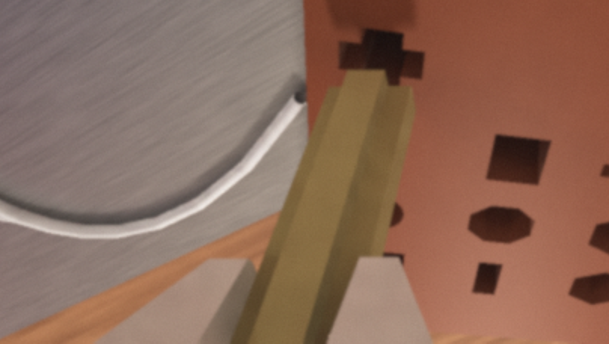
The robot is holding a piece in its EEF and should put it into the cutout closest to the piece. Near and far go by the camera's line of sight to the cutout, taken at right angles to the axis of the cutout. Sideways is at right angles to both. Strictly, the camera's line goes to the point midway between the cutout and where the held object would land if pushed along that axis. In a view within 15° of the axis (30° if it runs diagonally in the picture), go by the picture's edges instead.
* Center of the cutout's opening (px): (381, 60)
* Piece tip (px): (373, 96)
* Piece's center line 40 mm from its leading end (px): (314, 290)
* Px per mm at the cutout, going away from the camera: 3.2
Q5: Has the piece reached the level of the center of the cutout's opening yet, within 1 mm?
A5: No
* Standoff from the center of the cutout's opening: 7.2 mm
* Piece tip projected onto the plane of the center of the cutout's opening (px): (381, 71)
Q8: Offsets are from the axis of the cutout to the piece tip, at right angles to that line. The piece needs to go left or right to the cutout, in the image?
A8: Left
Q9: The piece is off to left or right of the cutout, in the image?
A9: Right
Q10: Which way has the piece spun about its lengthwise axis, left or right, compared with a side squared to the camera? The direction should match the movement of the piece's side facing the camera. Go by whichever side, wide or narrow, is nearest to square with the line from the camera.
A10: Left
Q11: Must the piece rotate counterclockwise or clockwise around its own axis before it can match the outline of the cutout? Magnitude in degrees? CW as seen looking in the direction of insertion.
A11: Clockwise, 11 deg
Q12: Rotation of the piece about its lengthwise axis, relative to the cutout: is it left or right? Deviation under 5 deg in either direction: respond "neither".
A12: Left
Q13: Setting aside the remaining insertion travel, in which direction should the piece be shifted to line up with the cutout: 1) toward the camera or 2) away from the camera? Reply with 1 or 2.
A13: 1
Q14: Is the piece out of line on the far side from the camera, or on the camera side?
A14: On the far side from the camera, 3.2 mm.
